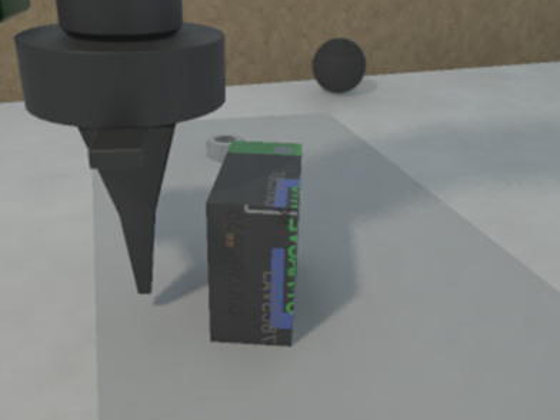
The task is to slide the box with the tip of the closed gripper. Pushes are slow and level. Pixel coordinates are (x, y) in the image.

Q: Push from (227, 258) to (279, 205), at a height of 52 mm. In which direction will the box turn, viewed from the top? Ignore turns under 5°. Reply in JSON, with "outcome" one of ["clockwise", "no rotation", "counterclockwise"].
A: {"outcome": "counterclockwise"}
